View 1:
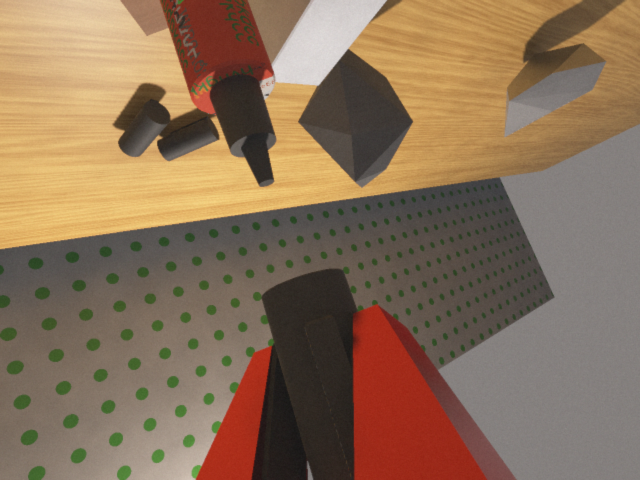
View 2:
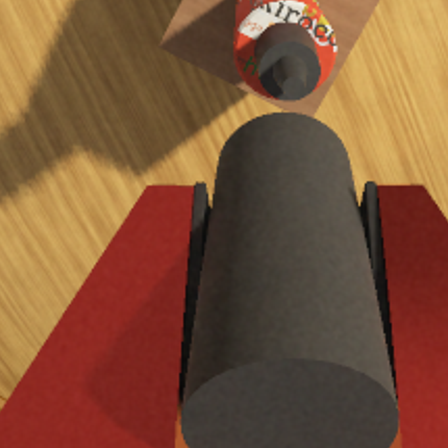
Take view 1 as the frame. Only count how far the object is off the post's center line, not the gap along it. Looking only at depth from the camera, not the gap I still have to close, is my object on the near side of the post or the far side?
It's on the near side.
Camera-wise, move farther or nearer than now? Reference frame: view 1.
Farther
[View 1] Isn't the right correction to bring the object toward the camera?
No
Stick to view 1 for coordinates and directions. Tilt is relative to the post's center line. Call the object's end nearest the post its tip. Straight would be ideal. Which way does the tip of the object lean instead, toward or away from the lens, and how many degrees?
Away from the lens, 6°
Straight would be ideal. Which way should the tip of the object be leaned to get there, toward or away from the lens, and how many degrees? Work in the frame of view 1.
Toward the lens, 6°
